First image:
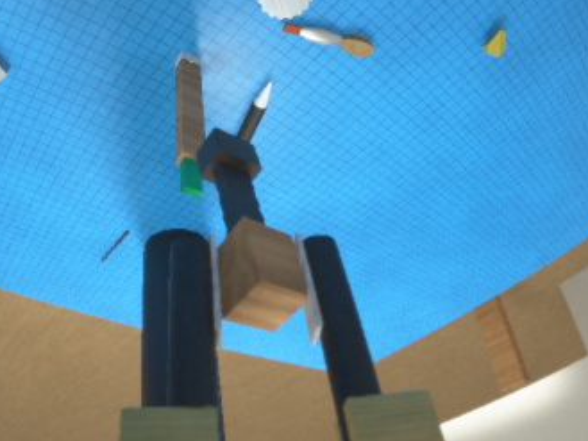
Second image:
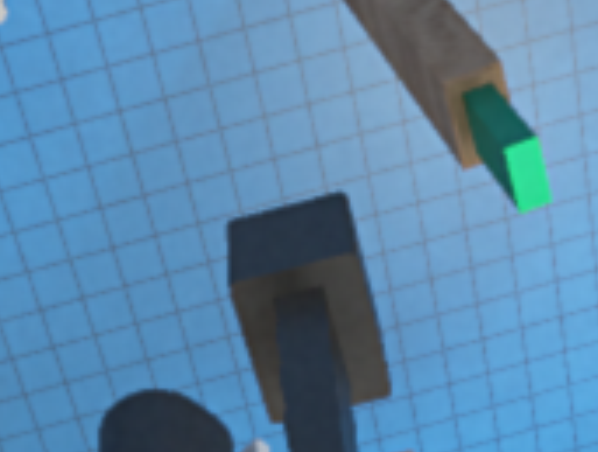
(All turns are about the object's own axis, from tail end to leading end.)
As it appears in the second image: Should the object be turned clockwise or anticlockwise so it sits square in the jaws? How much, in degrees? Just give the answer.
anticlockwise, 30.9 degrees

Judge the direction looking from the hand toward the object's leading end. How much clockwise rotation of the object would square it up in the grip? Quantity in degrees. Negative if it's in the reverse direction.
-30.9

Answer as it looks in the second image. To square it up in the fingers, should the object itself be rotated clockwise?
no
